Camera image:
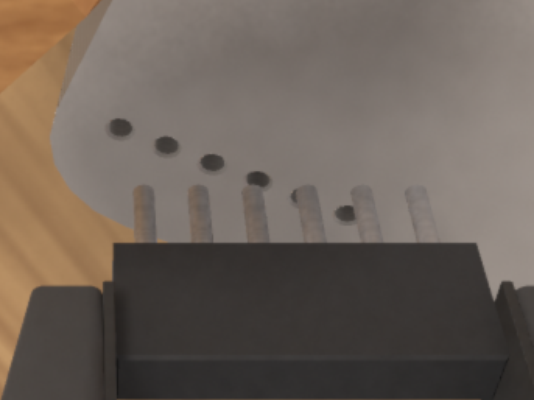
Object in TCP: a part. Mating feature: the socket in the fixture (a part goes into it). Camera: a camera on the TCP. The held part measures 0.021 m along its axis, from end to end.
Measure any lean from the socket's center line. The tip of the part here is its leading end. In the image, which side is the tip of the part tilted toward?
Left

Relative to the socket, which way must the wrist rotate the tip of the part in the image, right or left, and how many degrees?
Right, 8.2 degrees

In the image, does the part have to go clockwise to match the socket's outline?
Yes.

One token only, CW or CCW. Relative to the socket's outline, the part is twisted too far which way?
CCW

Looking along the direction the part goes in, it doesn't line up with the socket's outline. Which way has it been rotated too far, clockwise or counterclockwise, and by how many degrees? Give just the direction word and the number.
counterclockwise 20.6

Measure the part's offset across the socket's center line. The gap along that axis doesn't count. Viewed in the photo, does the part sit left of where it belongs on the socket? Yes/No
No

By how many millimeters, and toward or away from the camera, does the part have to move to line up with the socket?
6.0 mm away from the camera.

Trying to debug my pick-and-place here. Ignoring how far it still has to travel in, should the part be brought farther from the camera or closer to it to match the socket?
Farther

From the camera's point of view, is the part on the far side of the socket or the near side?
The near side
